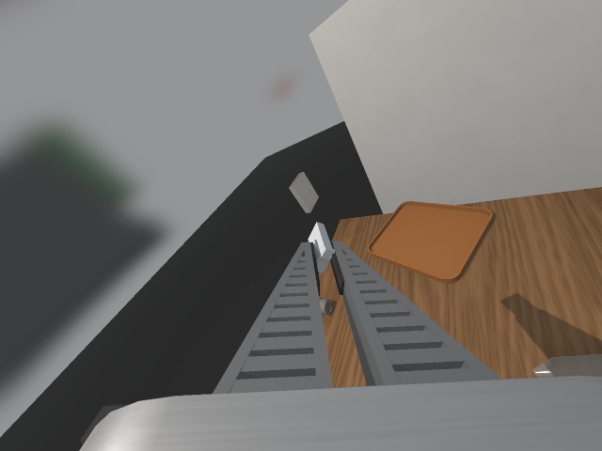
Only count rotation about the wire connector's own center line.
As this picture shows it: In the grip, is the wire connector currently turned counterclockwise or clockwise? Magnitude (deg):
Clockwise, 23 degrees
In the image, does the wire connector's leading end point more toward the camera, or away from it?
Away
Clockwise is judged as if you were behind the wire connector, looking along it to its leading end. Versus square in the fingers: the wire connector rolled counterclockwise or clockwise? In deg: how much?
Clockwise, 23 degrees
